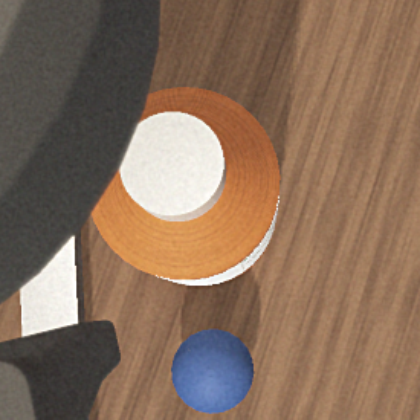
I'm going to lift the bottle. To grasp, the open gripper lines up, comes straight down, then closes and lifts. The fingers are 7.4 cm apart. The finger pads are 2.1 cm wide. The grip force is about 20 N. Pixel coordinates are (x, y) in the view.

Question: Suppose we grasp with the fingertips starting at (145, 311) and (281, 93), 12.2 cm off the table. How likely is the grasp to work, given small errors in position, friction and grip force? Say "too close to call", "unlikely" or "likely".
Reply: too close to call
